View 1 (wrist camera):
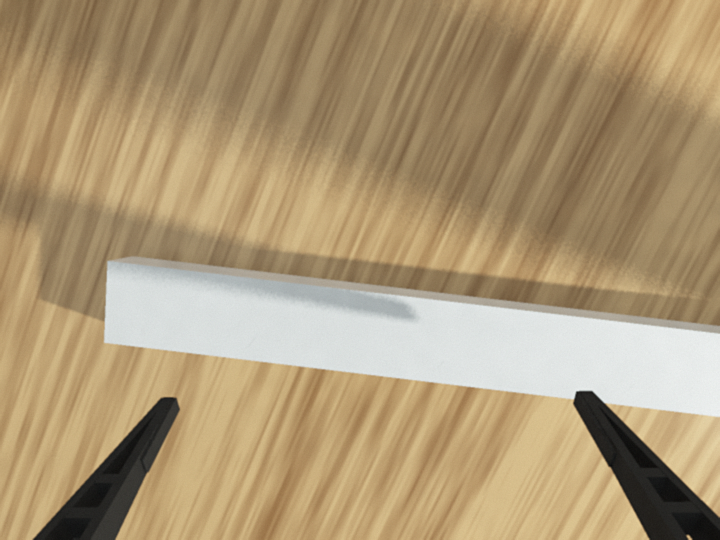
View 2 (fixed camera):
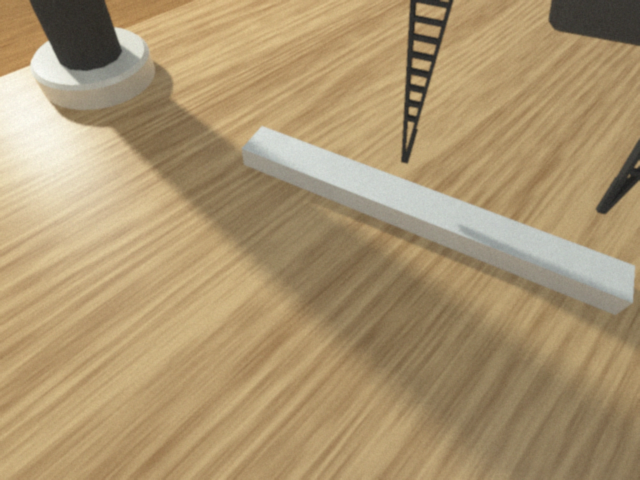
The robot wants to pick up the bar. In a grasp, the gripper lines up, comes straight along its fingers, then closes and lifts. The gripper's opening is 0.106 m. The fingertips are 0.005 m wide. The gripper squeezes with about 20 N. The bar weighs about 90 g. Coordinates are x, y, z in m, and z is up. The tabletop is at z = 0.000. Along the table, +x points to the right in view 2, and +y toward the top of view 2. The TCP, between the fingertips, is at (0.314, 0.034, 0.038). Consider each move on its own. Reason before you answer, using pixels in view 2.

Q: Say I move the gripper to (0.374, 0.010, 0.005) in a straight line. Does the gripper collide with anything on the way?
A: Path of the gripper's tip: (498, 185) to (584, 255)
Height above the table: 0.038 m to 0.005 m
After 0.049 m, a finger hits the bar at (464, 206).
Answer: Yes

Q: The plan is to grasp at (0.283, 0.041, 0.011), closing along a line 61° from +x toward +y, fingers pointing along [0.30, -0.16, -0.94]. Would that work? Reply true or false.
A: Open fingertips: (399, 269) and (456, 156)
Their height above the table: 0.011 m
Way in: clear.
The fingers overlap it by 0.005 m from their tips.
Width at the pads: 0.026 m
Once gripped, the pads press on it head-on.
Weight: about 90 g
Center of mass: (418, 209)
The pads can hold that.
Answer: true

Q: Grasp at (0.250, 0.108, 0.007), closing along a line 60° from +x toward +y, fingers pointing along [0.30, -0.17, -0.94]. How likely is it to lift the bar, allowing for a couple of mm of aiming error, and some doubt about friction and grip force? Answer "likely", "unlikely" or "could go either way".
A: Open fingertips: (335, 183) and (400, 101)
Their height above the table: 0.007 m
Way in: a finger hits the bar at (327, 175).
Answer: unlikely

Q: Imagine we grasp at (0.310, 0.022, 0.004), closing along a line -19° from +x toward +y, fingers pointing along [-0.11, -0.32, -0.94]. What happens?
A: Open fingertips: (393, 215) and (563, 262)
Their height above the table: 0.004 m
Way in: a finger hits the bar at (578, 245).
Answer: A finger hits the bar on the way in.

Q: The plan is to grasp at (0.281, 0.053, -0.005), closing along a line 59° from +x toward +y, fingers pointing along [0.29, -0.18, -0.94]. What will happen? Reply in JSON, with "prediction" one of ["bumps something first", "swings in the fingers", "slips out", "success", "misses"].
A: Open fingertips: (386, 263) and (448, 161)
Their height above the table: -0.005 m
Way in: a finger hits the table at (446, 153).
Answer: {"prediction": "bumps something first"}
